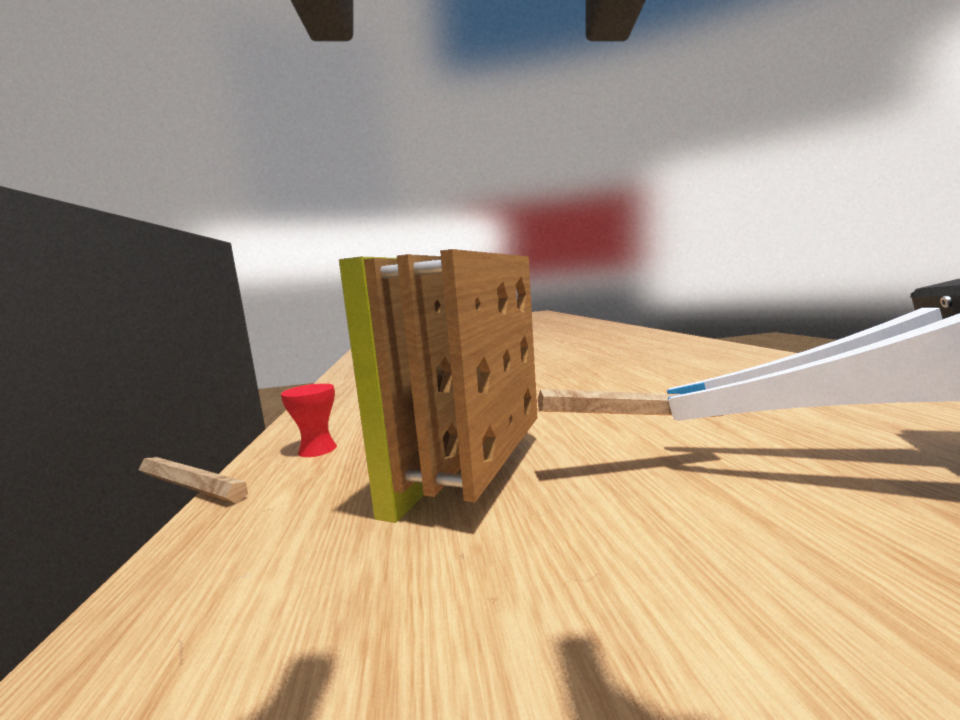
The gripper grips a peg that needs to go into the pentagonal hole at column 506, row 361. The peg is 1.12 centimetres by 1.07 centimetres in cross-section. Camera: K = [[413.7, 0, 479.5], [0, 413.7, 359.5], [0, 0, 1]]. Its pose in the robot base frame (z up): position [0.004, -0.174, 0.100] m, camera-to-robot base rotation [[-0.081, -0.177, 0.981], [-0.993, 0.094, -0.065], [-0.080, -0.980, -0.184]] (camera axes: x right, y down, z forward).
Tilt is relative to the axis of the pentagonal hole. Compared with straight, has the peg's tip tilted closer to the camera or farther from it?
Closer to the camera.
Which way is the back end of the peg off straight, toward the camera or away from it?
Away from the camera, by 29°.
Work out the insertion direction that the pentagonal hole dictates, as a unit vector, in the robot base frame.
[0.44, 0.90, 0.00]
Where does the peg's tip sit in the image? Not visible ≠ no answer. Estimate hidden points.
(540, 401)
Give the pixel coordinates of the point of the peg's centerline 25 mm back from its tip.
(590, 402)
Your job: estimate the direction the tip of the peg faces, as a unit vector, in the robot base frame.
[-0.02, 0.99, 0.14]
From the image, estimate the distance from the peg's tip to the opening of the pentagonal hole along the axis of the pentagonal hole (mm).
15.5 mm
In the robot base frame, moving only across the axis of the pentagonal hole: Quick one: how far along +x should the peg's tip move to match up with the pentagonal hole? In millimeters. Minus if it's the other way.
-0.6
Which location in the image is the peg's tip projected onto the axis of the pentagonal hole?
(537, 361)
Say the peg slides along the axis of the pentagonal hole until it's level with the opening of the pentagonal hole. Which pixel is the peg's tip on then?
(510, 400)
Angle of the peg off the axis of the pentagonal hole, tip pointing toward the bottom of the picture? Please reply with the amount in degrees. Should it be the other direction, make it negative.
-1
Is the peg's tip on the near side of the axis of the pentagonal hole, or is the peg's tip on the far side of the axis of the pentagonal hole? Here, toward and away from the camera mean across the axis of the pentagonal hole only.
Far side
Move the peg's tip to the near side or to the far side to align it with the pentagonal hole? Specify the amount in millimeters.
Near side, 5.7 mm
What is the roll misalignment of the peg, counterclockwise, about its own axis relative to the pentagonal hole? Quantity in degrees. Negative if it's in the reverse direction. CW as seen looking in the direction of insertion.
-5
